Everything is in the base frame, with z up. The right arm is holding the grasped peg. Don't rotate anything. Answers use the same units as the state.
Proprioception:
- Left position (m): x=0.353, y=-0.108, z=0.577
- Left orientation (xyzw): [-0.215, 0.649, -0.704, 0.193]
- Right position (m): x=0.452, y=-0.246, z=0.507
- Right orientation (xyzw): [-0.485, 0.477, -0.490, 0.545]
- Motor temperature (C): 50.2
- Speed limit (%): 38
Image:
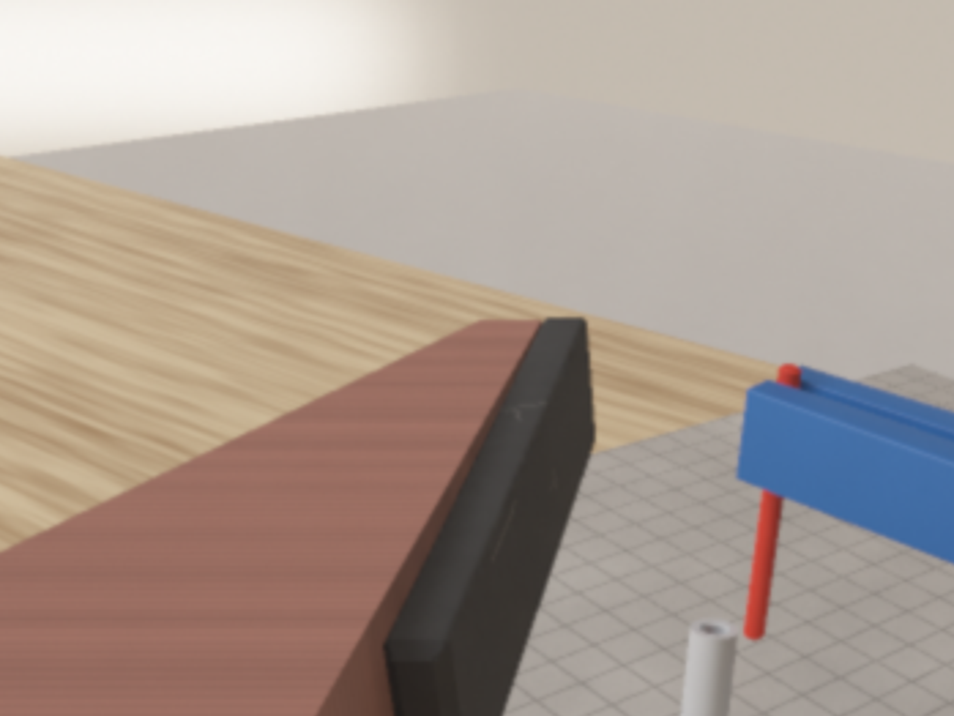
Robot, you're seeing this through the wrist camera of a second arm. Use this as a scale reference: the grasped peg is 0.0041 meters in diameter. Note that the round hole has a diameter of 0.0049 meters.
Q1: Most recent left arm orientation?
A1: [-0.215, 0.649, -0.704, 0.193]

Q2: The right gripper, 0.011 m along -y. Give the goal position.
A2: x=0.452, y=-0.257, z=0.507
